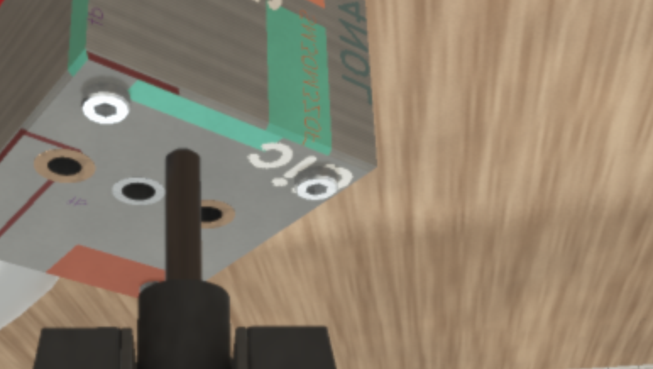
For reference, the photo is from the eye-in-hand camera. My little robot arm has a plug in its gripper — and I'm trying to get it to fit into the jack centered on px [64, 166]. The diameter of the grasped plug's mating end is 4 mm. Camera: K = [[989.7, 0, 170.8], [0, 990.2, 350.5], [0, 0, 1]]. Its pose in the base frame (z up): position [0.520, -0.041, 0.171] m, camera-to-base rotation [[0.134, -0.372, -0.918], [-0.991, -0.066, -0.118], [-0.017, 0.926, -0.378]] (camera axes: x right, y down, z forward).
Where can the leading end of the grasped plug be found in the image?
(182, 154)
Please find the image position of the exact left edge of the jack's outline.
(47, 165)
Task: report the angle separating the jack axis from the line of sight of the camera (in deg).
58
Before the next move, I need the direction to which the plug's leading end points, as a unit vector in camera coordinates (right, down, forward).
[0.00, -0.93, 0.38]
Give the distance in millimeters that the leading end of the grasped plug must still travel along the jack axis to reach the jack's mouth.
6.2 mm
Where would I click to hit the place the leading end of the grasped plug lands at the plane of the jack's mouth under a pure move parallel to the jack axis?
(183, 108)
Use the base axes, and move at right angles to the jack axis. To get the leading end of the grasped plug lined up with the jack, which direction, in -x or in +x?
-x
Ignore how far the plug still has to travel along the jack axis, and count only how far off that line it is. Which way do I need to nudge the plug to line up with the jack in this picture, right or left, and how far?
Left, 14.0 mm
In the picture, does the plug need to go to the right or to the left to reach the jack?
It needs to go to the left.
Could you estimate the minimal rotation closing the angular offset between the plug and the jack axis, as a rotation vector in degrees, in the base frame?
[-1, 0, 0]
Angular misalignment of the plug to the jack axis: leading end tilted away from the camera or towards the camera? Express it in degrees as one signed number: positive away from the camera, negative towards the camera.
0
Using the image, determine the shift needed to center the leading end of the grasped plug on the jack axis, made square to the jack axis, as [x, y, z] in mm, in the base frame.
[-14.3, 13.2, 0.0]
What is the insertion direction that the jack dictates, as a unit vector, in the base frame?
[0.00, 0.00, -1.00]
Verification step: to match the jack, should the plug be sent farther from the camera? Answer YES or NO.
YES
